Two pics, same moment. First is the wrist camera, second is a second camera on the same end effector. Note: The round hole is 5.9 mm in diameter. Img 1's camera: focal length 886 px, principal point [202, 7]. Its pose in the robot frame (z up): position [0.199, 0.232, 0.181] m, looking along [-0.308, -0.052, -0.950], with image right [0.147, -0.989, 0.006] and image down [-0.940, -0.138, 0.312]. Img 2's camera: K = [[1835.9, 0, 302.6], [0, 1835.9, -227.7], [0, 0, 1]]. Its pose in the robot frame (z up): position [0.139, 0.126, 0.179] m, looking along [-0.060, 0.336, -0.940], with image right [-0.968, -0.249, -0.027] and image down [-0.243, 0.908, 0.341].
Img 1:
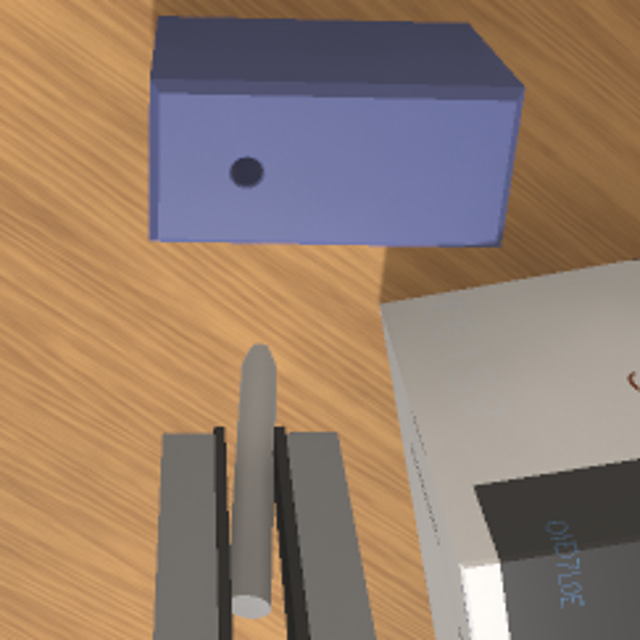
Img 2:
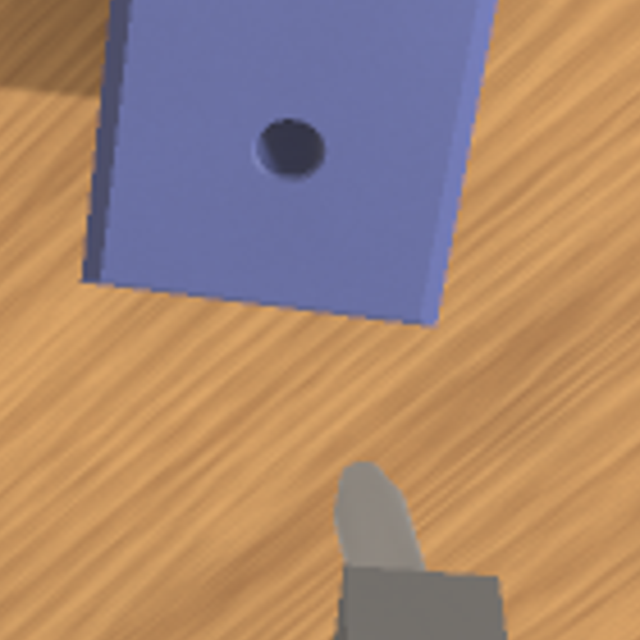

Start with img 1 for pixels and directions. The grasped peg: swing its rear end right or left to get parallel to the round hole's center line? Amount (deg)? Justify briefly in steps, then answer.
Tip at [260, 350]
30 mm back along its center line: [249, 575]
If it were straight, that would be at [278, 535]
The difference has a component of 33.2 px left
At about 8.99 px/mm, that's 33.2 / 8.99 = 3.7 mm
Its rear end leans asin(3.7 / 30) = 7° that way, so its tip points right
Answer: 7° right
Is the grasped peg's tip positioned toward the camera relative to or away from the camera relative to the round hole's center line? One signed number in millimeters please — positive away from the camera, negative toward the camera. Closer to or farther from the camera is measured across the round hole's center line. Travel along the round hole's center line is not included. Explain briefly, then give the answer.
Img 1: tip at [260, 350], round hole at [246, 172]
Img 2: tip at [359, 475], round hole at [288, 150]
Let g be the gap along the axis, d the offset away from img 1's camera, and s the offset to the right in img 1
s ≈ -0.9 mm
In img 1 it looks 24.8 mm out along the axis: 0.48 g + 0.88 d = 24.8
In img 2 it looks 21.4 mm out along the axis: 0.52 g - 0.05 d - 0.85 s = 21.4
Solving: g = 40.3 mm, d = 6.2 mm
Answer: 6.2
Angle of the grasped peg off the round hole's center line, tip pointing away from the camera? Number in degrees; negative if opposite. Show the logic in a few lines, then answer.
Tip at [260, 350]
30 mm back along its center line: [249, 575]
If it were straight, that would be at [278, 535]
The difference has a component of 44.5 px away from the camera
At about 6.8 px/mm, that's 44.5 / 6.8 = 6.5 mm
Its rear end leans asin(6.5 / 30) = 13° that way, so its tip points toward the camera
Answer: -13
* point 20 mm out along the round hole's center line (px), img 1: [253, 233]
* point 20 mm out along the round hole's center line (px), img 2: [279, 287]
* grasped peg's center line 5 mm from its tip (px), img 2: [376, 534]
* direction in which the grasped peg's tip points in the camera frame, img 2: [-0.19, -0.45, 0.87]
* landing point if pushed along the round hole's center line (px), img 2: [358, 160]
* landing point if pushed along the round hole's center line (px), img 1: [245, 203]
